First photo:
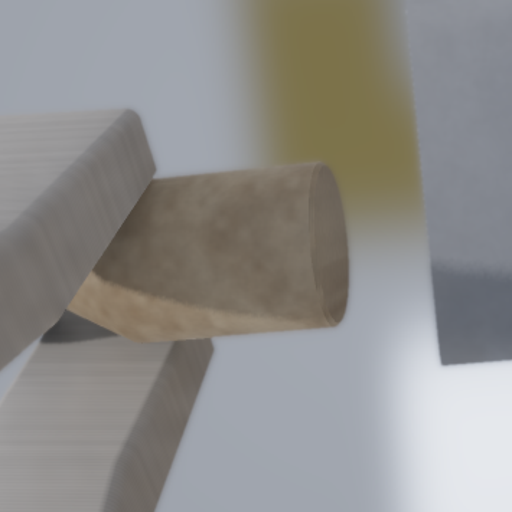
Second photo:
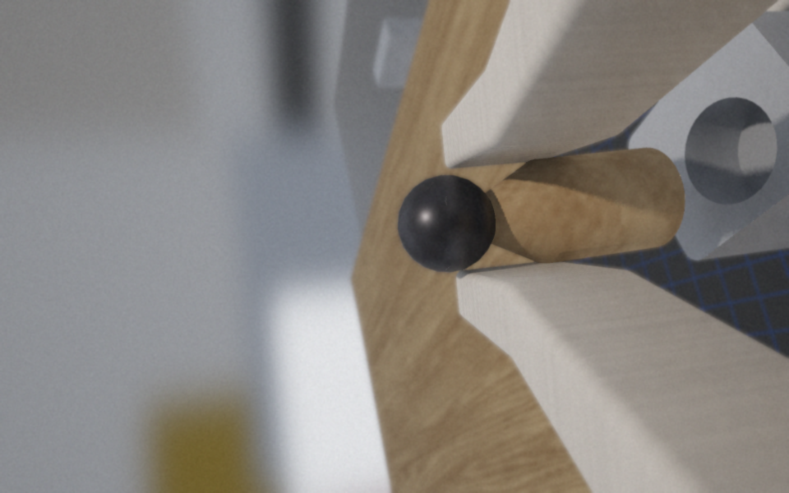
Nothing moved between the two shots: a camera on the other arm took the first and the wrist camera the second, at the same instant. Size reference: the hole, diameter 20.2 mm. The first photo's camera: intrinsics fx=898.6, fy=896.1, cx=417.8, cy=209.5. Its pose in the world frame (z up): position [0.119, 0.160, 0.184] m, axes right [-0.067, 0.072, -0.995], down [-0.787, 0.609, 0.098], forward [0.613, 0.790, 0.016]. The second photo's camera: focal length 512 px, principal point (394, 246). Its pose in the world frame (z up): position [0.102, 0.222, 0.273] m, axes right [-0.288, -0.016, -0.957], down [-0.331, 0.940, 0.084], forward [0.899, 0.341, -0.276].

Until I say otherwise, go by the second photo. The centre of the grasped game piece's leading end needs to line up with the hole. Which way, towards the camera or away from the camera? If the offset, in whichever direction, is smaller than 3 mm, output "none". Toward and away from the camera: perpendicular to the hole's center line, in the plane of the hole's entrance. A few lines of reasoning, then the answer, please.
The second photo: leading end at (648, 197), hole at (726, 151)
The first photo: leading end at (333, 243), hole at (434, 213)
Let g be the gap along the axis, d the offset away from the second photo's camera, and s the offset downward in the second photo
s ≈ 7.5 mm
In the second photo it looks 12.8 mm out along the axis: 0.69 g + 0.73 d - 0.03 s = 12.8
In the first photo it looks 12.3 mm out along the axis: 1.0 g - 0.04 d - 0.03 s = 12.3
Solving: g = 12.8 mm, d = 5.8 mm
Final answer: Towards
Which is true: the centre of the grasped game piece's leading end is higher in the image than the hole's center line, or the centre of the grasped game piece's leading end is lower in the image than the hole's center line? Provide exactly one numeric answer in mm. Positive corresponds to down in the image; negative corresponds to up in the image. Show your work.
Leading end at (648, 197), hole at (726, 151)
Gap along the axis ≈ 12.7 mm
Pushed straight in, it lands at (702, 192)
Its miss has a component of 38.4 px down in the image
Scale that way ≈ 5.1 px/mm
Offset = 38.4 / 5.1 = 7.5 mm
Final answer: 7.5
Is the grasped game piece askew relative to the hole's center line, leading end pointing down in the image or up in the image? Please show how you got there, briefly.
Leading end at (648, 197)
50 mm back along its center line: (403, 229)
If it were straight, that would be at (405, 221)
The difference has a component of 7.7 px down in the image
At about 5.65 px/mm, that's 7.7 / 5.65 = 1.4 mm
Its tail end leans asin(1.4 / 50) = 2° that way, so its leading end points up in the image
Final answer: Up
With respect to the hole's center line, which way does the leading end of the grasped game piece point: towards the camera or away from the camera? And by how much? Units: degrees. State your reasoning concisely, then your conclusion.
Leading end at (648, 197)
50 mm back along its center line: (403, 229)
If it were straight, that would be at (405, 221)
The difference has a component of 2.5 px away from the camera
At about 1.47 px/mm, that's 2.5 / 1.47 = 1.7 mm
Its tail end leans asin(1.7 / 50) = 2° that way, so its leading end points towards the camera
Final answer: Towards, 2 degrees
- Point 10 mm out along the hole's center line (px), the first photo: (342, 221)
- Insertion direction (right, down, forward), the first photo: [0.99, -0.09, -0.07]
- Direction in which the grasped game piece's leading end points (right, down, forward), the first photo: [0.99, -0.09, -0.11]
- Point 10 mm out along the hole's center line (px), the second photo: (682, 155)
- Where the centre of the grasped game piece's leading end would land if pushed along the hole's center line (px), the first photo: (440, 234)
